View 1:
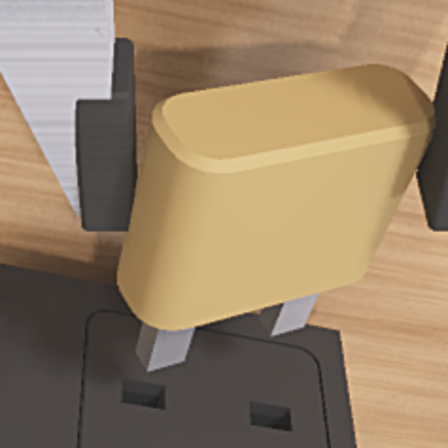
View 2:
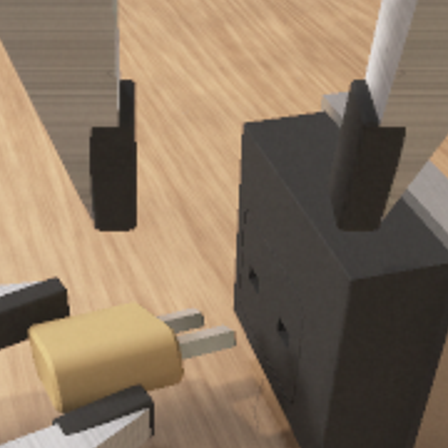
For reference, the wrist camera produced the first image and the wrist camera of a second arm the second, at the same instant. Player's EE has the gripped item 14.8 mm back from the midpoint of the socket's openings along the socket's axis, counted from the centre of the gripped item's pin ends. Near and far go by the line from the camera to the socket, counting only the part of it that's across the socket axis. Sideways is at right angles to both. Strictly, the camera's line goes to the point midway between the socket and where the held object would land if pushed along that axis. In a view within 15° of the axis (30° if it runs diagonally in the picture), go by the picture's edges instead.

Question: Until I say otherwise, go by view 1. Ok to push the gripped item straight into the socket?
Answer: Not yet. Swing the gripped item's tail end 5° to the right and 3° away from the viewer, pivoting on its tip. Roll it 27° clockwise, as seen from its tail end. Shift the gripped item 3 mm to the right. Then push it straight in.

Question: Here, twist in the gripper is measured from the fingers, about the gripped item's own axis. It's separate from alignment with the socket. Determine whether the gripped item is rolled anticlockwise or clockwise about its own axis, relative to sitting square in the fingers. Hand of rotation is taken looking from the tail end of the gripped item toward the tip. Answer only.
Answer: anticlockwise

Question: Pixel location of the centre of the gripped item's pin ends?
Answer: (221, 340)

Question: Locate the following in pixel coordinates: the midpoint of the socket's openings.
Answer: (208, 405)

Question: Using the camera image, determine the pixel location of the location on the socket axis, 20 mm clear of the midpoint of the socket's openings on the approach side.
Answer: (248, 328)

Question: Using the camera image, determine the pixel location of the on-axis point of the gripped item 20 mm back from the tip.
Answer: (253, 250)

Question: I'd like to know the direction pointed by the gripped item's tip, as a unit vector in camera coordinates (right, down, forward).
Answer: [-0.19, 0.63, 0.76]

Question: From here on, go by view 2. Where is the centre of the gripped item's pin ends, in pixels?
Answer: (215, 325)

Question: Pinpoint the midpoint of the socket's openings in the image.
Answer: (268, 305)

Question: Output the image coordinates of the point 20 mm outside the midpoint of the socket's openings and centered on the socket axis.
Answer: (192, 319)

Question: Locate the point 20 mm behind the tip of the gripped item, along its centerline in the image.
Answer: (139, 343)

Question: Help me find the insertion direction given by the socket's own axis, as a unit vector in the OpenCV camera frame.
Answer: [0.97, -0.18, 0.15]

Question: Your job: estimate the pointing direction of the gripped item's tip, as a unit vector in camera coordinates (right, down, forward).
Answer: [0.95, -0.23, 0.22]

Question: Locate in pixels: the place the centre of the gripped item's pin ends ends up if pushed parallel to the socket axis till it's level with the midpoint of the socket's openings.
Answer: (271, 315)

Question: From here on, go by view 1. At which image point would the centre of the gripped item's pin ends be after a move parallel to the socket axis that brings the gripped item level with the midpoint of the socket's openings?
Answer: (193, 396)

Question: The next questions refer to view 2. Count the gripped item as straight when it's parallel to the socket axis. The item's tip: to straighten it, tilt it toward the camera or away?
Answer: Toward, by 4°.

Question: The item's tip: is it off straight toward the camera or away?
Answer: Away, by 4°.
